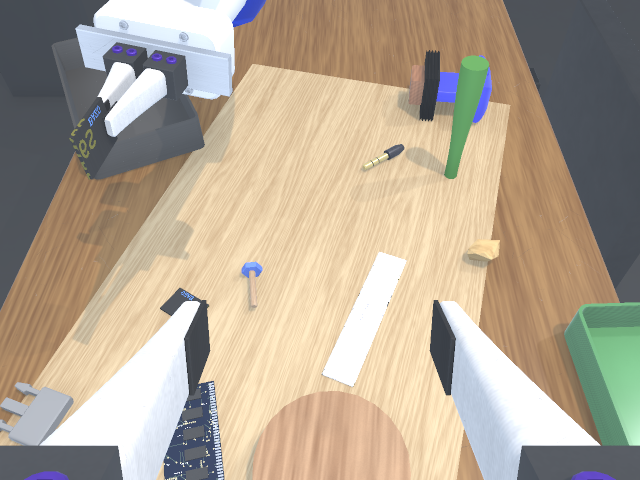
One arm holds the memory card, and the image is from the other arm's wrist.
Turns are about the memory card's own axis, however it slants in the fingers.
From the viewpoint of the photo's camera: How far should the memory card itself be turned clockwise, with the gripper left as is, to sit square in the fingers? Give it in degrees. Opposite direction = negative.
+8
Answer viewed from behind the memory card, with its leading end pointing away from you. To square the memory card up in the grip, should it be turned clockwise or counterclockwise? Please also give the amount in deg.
Counterclockwise, 8 deg
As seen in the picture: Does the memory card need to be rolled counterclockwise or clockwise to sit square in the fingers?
Clockwise
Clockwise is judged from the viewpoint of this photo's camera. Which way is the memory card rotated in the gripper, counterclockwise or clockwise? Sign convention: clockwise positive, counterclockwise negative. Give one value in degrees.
-8
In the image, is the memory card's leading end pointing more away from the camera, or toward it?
Toward
